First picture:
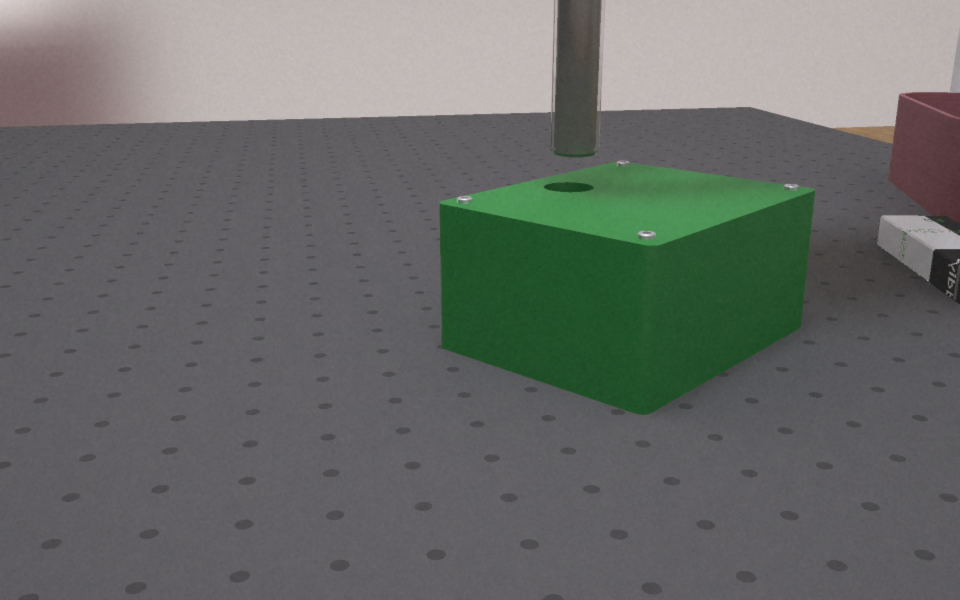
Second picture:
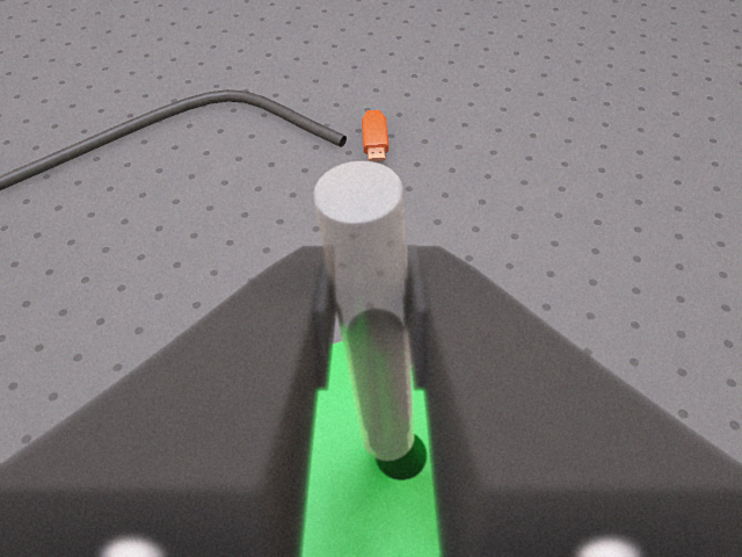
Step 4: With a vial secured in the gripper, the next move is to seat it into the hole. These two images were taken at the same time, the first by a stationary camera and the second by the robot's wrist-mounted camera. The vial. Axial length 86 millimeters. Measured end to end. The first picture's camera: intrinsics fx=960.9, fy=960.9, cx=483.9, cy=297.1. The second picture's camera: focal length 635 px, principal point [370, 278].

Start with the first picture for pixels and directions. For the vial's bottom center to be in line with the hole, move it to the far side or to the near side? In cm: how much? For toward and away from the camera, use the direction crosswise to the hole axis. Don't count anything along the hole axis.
Far side, 0.32 cm

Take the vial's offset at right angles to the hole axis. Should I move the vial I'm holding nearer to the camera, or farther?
I should move it farther.

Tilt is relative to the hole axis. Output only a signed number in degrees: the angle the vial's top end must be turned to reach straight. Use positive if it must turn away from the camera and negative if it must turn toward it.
3

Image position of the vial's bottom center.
[574, 152]

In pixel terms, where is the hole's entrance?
[568, 187]

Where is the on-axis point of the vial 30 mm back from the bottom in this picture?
[578, 39]

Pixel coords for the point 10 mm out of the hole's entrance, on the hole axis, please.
[569, 151]

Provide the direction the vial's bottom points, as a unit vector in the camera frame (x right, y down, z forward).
[0.00, 0.93, 0.36]

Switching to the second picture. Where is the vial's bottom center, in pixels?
[388, 437]

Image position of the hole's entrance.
[401, 454]

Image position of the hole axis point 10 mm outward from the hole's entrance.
[401, 439]

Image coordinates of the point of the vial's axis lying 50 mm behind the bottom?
[374, 326]

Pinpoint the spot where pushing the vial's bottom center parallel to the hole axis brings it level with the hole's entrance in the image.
[388, 452]

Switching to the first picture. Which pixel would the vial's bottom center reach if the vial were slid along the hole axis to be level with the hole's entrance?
[573, 189]

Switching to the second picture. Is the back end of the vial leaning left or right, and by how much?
Left, 3°

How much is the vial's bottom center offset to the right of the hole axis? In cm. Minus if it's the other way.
-0.35

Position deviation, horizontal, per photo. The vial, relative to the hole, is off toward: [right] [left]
Left

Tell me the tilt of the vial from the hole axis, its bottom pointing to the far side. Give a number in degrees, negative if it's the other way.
-1
